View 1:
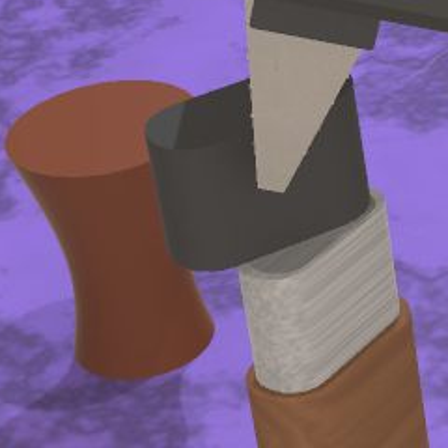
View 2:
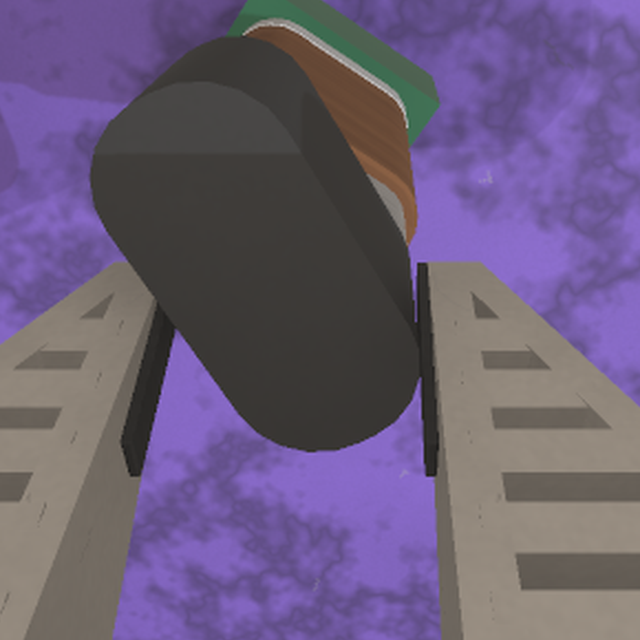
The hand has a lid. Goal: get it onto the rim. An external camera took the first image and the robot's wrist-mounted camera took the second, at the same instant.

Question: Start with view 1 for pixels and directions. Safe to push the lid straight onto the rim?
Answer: No. Twist the lid 26° counterclockwise, as seen from its back end. Move the lid 0.62 cm right and 0.18 cm towards the camera. Then push it straight on.

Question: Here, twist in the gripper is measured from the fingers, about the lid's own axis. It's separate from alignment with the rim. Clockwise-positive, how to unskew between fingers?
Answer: +30°

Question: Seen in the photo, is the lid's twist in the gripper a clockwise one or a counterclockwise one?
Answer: It's a counterclockwise twist.

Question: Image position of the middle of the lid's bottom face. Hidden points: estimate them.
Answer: [270, 224]

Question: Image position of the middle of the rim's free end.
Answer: [311, 230]

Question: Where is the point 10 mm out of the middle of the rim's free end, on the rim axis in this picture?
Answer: [303, 174]

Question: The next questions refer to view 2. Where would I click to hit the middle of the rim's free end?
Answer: [281, 248]

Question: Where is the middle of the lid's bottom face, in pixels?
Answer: [285, 193]

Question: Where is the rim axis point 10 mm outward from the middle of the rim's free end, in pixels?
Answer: [271, 289]

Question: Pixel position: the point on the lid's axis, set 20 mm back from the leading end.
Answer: [263, 273]

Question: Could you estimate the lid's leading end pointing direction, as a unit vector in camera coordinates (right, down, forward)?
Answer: [0.00, -0.35, 0.94]

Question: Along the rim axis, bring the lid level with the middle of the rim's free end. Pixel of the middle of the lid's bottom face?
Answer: [286, 189]

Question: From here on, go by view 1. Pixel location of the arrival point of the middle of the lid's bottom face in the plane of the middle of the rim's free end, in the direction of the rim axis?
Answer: [271, 230]
